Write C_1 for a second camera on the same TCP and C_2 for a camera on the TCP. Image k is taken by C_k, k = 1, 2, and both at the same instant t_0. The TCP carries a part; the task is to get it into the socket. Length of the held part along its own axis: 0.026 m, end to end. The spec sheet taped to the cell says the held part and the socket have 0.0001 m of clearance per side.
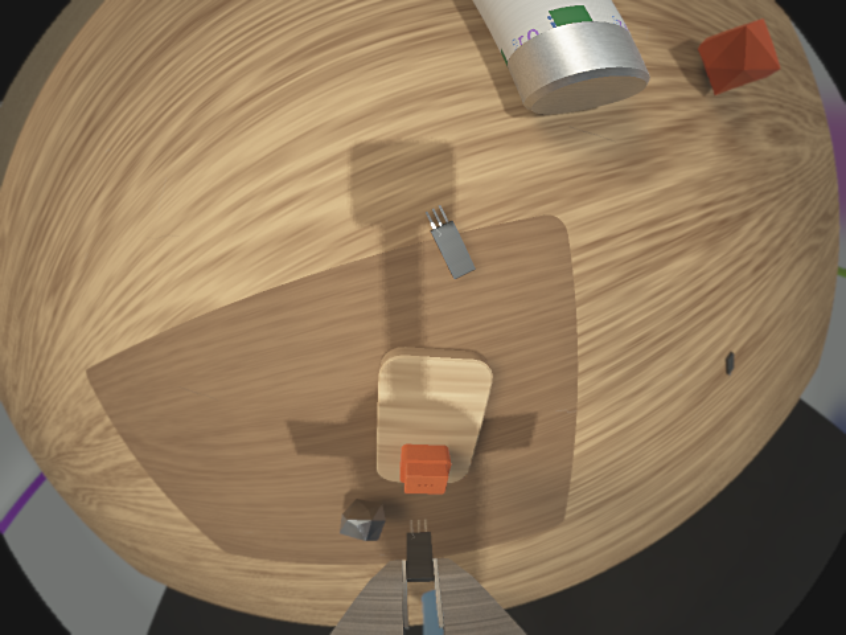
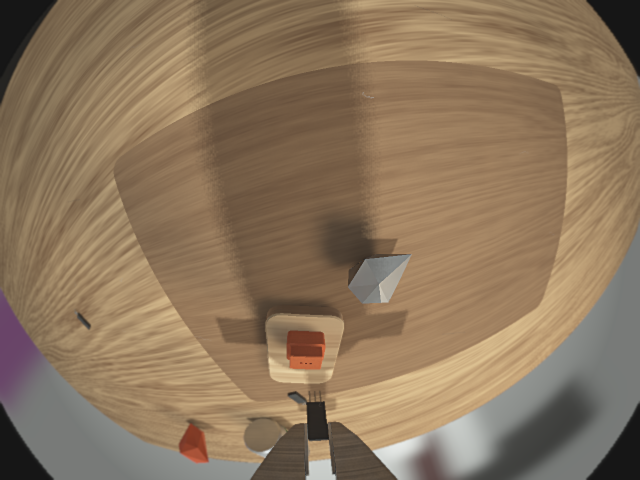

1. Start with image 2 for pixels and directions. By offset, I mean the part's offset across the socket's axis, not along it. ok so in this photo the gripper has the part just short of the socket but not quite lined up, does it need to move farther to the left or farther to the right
farther to the left
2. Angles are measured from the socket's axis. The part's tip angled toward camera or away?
toward
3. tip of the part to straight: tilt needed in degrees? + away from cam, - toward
+3°
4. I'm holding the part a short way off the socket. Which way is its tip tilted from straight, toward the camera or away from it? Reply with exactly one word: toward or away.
toward
